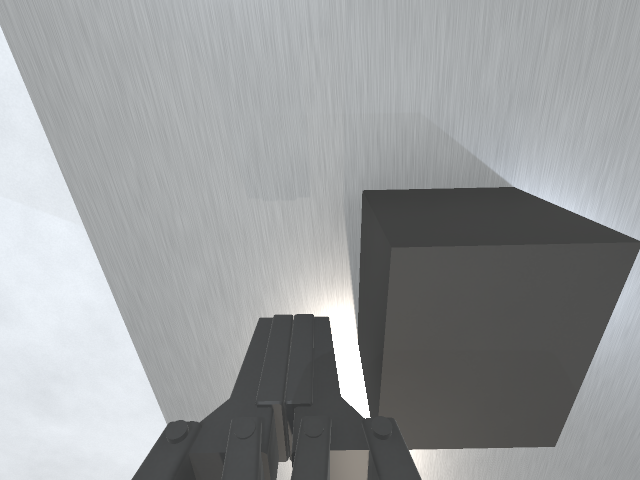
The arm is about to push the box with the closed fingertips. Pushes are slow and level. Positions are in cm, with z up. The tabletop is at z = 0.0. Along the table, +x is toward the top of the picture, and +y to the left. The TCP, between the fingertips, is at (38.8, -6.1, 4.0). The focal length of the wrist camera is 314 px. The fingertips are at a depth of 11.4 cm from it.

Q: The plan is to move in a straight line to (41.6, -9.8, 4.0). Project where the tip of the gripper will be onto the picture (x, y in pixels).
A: (406, 272)

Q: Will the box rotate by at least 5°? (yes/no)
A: yes
